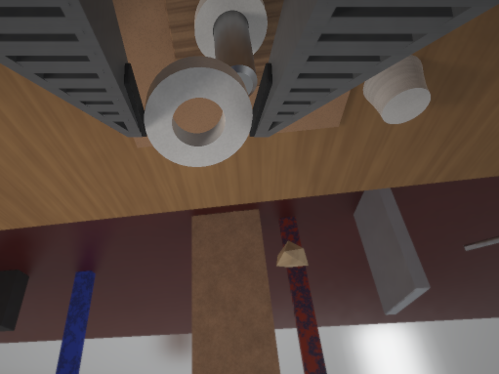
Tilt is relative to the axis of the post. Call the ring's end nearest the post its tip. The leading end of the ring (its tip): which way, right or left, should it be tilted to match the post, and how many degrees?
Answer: Right, 4°
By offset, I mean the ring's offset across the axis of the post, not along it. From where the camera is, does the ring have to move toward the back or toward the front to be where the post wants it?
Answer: back
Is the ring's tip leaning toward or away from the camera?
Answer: It's leaning away from the camera.
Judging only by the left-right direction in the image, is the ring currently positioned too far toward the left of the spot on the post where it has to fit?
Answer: Yes
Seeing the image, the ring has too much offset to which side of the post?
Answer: The left
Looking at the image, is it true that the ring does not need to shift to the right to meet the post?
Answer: No
